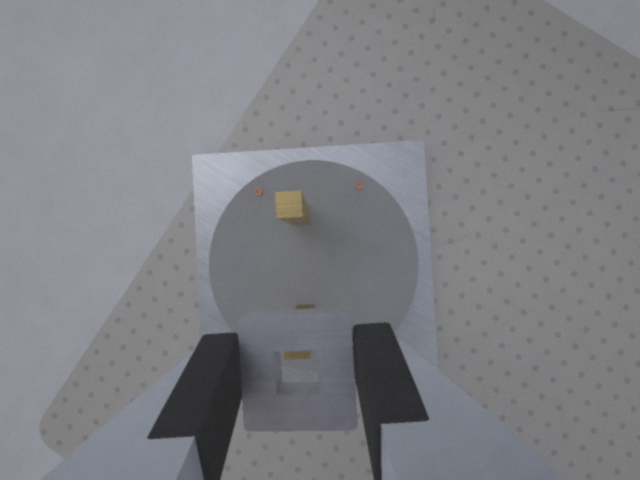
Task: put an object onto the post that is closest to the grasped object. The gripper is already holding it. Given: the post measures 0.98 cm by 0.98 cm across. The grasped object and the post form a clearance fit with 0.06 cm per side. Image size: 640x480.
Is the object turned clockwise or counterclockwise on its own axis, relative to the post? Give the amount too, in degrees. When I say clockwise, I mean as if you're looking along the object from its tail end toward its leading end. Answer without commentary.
Counterclockwise, 1°

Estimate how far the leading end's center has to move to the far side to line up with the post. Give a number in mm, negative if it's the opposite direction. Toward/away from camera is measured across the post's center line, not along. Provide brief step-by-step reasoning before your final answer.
Leading end at (300, 362), post at (296, 346)
Gap along the axis ≈ 32.7 mm
Pushed straight on, it lands at (307, 330)
Its miss has a component of 18.5 px to the near side
Scale that way ≈ 2.69 px/mm
Offset = 18.5 / 2.69 = 6.9 mm
=> +6.9

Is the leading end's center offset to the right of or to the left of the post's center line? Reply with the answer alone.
Right

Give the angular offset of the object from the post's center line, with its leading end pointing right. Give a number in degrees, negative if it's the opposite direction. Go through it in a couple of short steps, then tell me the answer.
Leading end at (300, 362)
10 mm back along its center line: (294, 376)
If it were straight, that would be at (297, 376)
The difference has a component of 2.7 px left
At about 4.11 px/mm, that's 2.7 / 4.11 = 0.7 mm
Its tail end leans asin(0.7 / 10) = 4° that way, so its leading end points right
=> +4
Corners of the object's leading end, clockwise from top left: (246, 311), (350, 306), (357, 414), (252, 416)
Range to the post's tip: 13.0 cm
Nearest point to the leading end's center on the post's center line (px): (285, 383)
